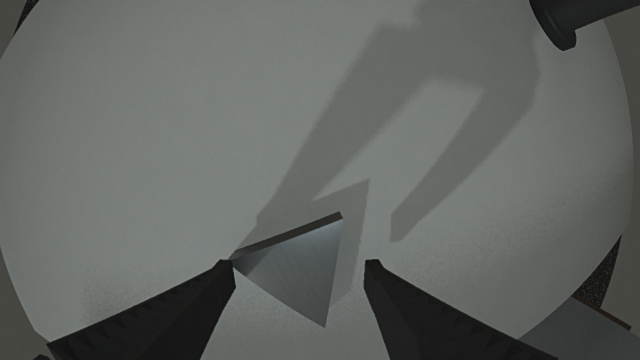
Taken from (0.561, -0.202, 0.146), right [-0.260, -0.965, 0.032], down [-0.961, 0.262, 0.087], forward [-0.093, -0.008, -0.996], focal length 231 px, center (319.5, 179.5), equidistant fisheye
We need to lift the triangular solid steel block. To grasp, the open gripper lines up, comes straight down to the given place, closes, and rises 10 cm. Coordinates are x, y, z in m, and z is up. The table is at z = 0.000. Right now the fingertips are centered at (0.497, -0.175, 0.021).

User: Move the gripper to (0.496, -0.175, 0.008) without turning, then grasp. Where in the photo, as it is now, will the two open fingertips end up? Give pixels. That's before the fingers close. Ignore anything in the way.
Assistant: (239, 266) and (359, 266)

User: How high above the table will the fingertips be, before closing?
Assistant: 0.008 m

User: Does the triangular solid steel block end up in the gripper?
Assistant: No.
